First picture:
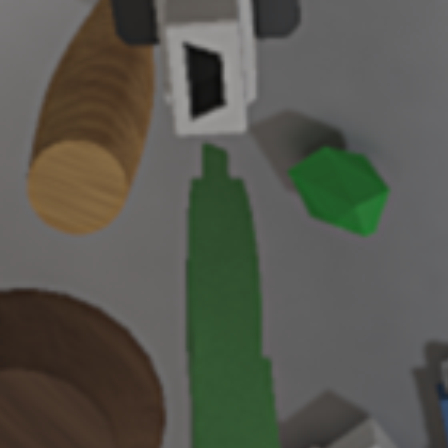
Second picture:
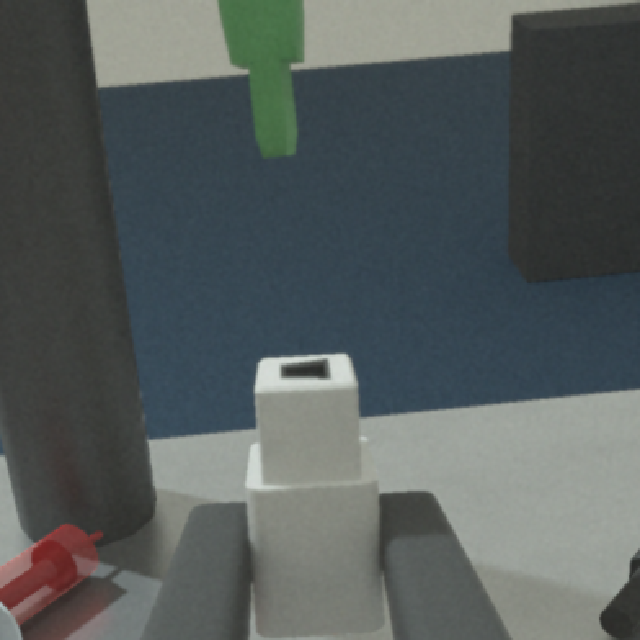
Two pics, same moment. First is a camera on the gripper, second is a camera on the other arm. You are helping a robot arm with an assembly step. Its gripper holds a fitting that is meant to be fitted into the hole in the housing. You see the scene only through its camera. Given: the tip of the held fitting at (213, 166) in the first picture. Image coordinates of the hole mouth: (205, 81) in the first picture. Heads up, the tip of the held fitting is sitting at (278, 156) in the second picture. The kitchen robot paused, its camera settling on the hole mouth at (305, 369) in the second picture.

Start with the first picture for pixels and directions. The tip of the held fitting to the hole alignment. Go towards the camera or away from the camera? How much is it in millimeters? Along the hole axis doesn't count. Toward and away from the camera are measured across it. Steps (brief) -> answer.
The first picture: tip at (213, 166), hole at (205, 81)
The second picture: tip at (278, 156), hole at (305, 369)
Let g be the gap along the axis, d the offset away from the first picture's camera, and s the offset to the right in the first picture
s ≈ 1.2 mm
In the first picture it looks 10.1 mm out along the axis: 0.53 g + 0.85 d = 10.1
In the second picture it looks 19.9 mm out along the axis: 0.99 g + 0.17 d + 0.02 s = 19.9
Solving: g = 20.2 mm, d = -0.7 mm
=> Away, 0.7 mm
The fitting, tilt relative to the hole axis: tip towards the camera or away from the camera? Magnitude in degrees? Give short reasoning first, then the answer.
If it were straight, the fitting would be seen about 35° from end-on
It's seen about 35° from end-on
Its rear end leans 35 - 35 = 0°
=> 0°
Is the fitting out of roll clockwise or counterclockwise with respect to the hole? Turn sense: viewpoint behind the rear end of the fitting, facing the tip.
Clockwise
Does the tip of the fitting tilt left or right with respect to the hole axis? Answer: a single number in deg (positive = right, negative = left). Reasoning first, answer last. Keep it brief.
Tip at (213, 166)
30 mm back along its center line: (224, 335)
If it were straight, that would be at (210, 336)
The difference has a component of 13.6 px right
At about 9.84 px/mm, that's 13.6 / 9.84 = 1.4 mm
Its rear end leans asin(1.4 / 30) = 3° that way, so its tip points left
=> -3
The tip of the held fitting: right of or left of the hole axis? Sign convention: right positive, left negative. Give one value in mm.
1.2
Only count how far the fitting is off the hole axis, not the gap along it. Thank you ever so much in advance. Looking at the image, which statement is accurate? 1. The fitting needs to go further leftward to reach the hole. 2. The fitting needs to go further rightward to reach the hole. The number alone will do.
1
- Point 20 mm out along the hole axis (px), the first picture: (203, 170)
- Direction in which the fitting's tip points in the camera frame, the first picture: [-0.01, -0.52, 0.86]
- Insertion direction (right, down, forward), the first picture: [0.03, -0.52, 0.85]
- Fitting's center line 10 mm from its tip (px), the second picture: (266, 43)
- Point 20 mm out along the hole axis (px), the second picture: (292, 159)
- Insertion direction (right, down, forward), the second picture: [0.06, 0.96, 0.27]
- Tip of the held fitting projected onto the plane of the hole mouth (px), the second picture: (292, 371)
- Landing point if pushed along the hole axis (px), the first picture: (215, 75)
